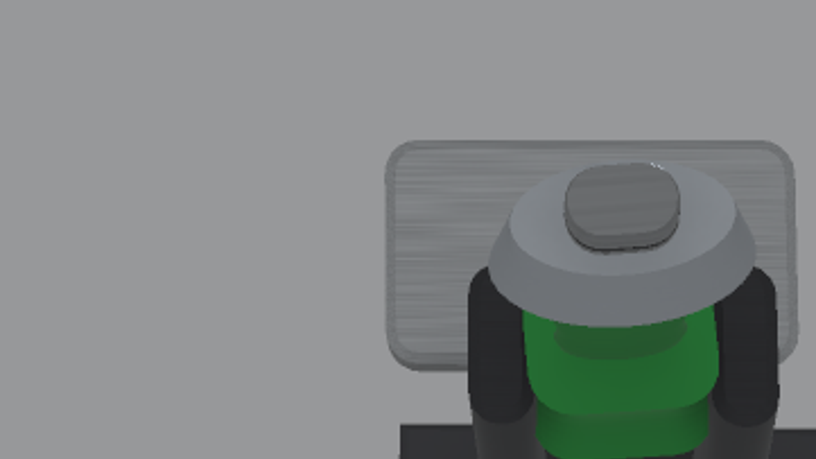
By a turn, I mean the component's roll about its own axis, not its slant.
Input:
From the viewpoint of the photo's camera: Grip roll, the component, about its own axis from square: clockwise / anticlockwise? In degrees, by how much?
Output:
4.9° anticlockwise

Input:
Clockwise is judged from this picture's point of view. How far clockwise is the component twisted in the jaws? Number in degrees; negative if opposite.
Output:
-4.9
